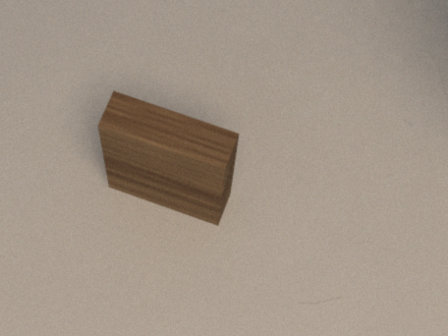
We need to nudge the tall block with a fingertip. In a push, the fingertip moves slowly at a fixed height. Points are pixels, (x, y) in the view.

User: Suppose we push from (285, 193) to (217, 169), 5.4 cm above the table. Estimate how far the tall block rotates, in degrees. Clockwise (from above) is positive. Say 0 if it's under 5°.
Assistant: 0
